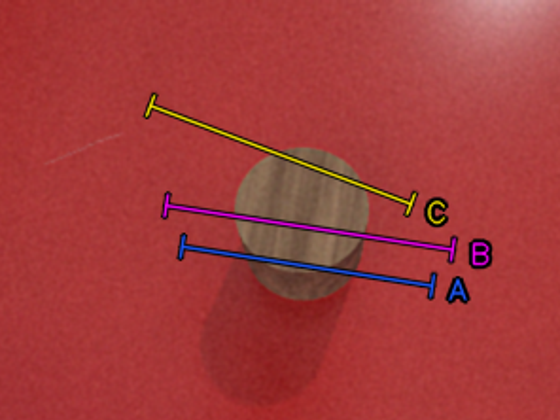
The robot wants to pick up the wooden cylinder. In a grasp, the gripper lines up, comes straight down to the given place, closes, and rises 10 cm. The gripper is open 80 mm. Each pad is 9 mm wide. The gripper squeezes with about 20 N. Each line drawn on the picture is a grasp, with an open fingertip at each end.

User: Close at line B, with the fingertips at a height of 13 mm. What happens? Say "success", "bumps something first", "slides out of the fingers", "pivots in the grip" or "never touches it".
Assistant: success
